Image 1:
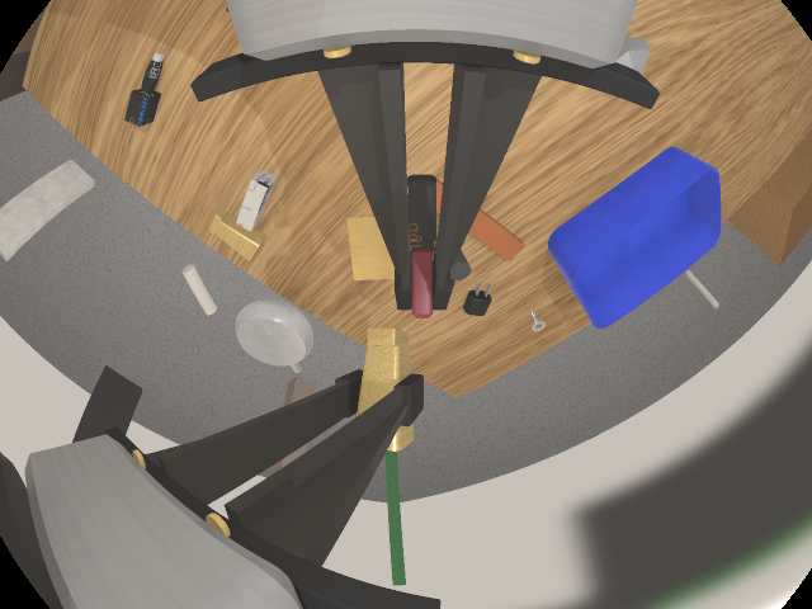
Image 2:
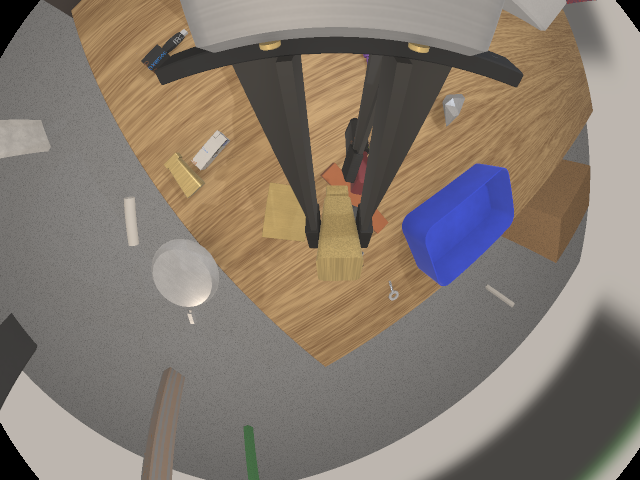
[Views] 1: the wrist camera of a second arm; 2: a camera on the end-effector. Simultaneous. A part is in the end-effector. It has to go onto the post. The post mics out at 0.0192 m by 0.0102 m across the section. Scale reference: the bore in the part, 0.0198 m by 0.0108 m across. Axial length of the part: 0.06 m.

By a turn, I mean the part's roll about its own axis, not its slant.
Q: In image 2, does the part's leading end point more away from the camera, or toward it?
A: away
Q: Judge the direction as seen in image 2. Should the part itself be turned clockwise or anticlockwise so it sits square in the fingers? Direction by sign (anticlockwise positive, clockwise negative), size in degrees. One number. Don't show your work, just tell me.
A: 0
